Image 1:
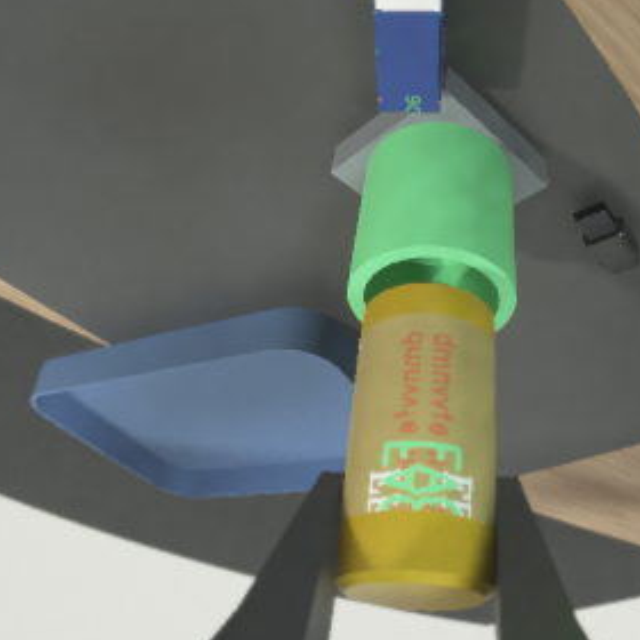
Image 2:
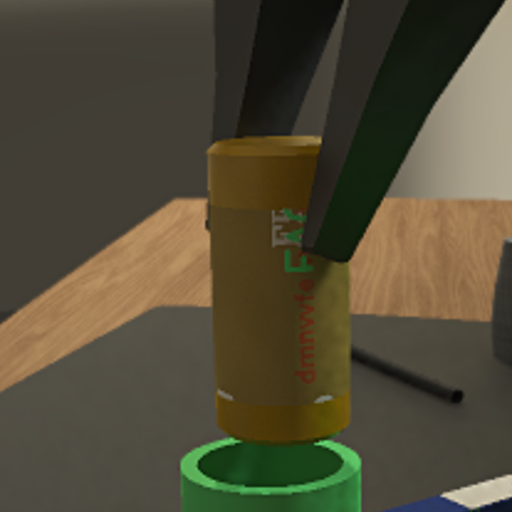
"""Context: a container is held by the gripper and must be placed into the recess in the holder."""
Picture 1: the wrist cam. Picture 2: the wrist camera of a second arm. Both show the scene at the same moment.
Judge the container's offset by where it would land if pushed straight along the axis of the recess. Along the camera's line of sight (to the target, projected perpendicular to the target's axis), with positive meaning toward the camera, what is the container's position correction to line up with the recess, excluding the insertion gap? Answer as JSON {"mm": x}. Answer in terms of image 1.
{"mm": -4}
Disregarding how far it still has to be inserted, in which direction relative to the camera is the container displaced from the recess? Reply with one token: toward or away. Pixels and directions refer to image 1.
toward
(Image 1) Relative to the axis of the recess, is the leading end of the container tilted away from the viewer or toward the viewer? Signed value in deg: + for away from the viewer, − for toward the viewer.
0
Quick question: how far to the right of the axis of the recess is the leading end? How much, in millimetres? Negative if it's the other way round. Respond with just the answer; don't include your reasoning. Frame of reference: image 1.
0
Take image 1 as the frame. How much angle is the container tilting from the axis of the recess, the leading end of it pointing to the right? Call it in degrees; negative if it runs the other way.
0
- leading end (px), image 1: (429, 317)
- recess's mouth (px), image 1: (431, 301)
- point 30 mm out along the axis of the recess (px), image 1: (425, 398)
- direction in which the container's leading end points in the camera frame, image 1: [0.02, -0.82, 0.57]
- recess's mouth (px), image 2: (270, 462)
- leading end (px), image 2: (283, 427)
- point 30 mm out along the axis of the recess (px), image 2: (267, 347)
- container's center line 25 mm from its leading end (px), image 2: (281, 332)
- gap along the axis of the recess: 8 mm
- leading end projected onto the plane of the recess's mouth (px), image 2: (283, 458)
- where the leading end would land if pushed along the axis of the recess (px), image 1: (430, 291)
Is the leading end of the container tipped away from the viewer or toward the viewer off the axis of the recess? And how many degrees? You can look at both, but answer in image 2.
0 deg
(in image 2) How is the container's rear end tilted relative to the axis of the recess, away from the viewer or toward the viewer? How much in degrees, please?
0 deg
